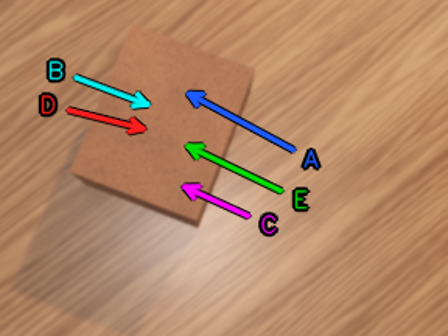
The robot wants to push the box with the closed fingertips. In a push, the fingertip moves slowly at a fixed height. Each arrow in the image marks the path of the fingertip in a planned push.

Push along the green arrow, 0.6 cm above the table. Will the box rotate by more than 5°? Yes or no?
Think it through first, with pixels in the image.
The push goes from (280, 190) to (188, 146).
In the image, it goes mostly left.
The center of mass is at (166, 129). Projected to the push's height, it's at (168, 136).
The push's line passes through the center of mass.
Pushing left, through the center of mass, slides it with almost no turn.
Answer: No
